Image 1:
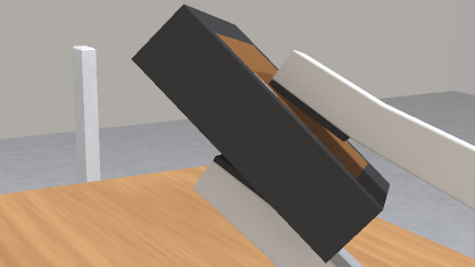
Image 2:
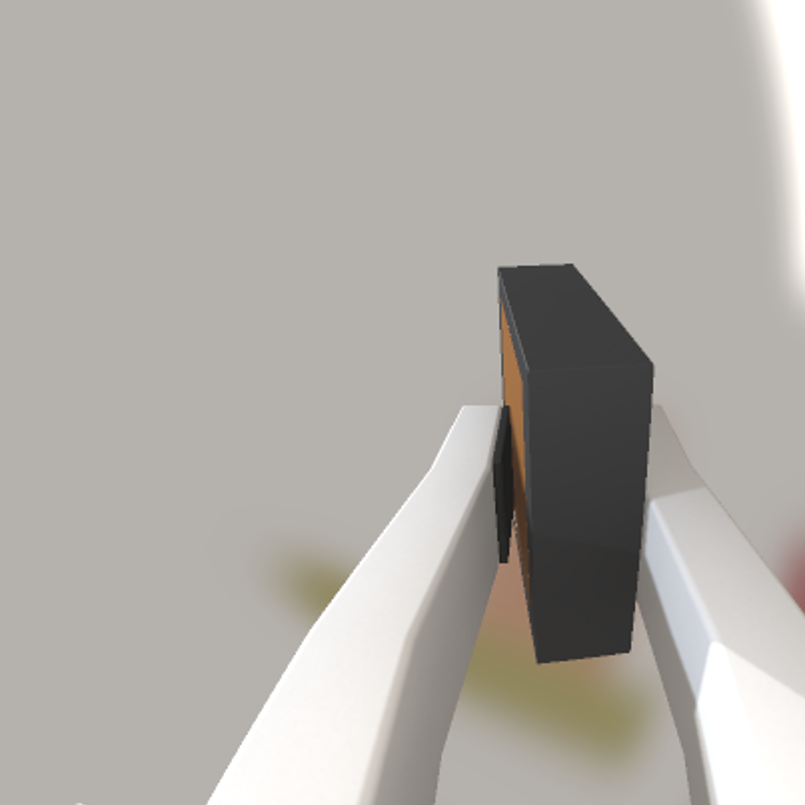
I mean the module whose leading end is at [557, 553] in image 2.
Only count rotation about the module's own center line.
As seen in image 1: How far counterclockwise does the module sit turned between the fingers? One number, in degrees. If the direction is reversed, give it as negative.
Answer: -9

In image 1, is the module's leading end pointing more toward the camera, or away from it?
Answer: Toward
